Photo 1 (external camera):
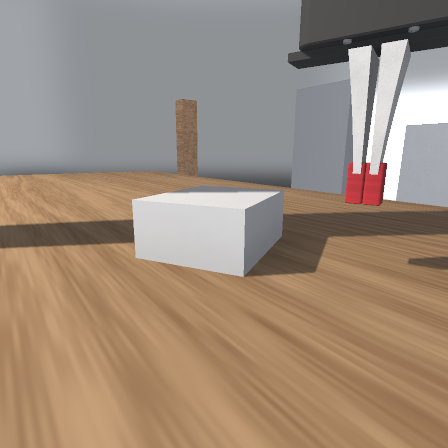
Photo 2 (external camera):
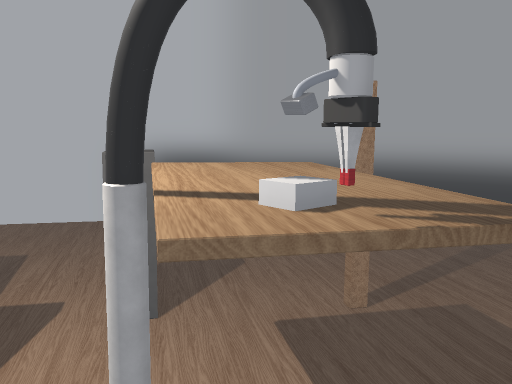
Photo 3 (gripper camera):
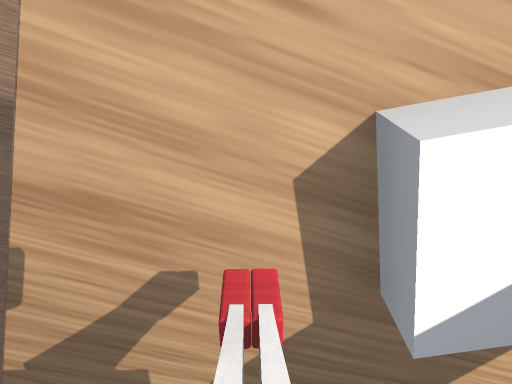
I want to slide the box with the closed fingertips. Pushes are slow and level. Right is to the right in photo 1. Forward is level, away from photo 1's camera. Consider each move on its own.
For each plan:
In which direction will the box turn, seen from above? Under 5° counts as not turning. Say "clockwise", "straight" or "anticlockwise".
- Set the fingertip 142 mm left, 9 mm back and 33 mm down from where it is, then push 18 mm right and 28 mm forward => straight
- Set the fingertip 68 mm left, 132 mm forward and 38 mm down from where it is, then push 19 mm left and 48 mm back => straight
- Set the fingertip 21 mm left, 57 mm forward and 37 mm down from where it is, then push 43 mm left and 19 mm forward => anticlockwise
